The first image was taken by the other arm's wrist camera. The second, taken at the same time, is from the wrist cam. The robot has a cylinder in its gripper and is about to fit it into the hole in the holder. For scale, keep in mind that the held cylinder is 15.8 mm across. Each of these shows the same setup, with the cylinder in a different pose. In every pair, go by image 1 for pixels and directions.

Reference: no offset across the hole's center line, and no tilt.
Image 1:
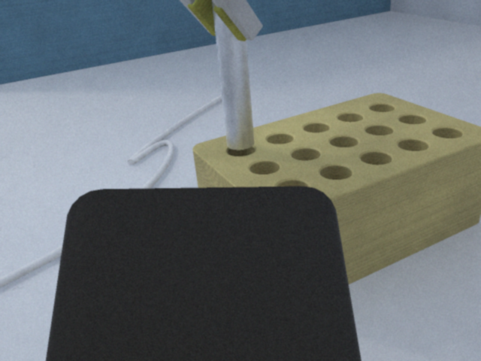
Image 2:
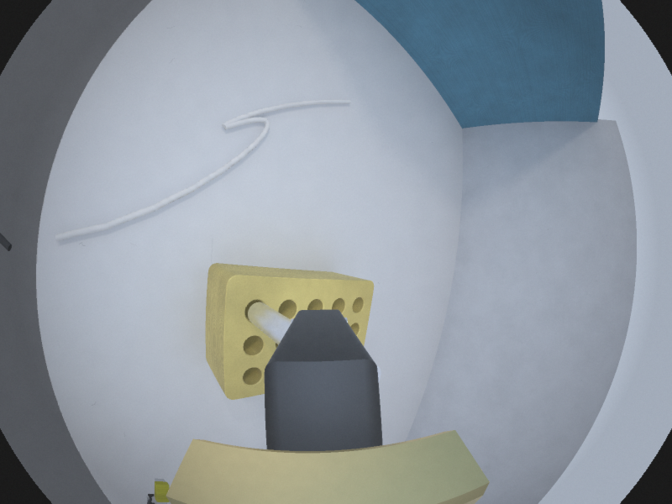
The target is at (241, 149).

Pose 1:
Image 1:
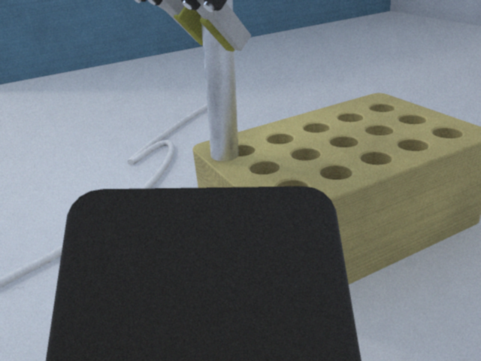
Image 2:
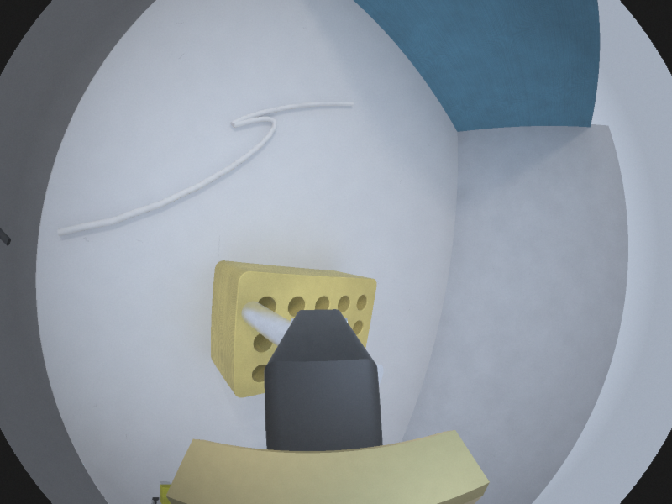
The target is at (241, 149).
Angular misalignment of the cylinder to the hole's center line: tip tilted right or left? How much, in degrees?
3° left
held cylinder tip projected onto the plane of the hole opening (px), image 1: (224, 156)
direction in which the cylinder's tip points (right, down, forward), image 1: [0.03, 0.88, 0.48]
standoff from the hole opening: 1 mm
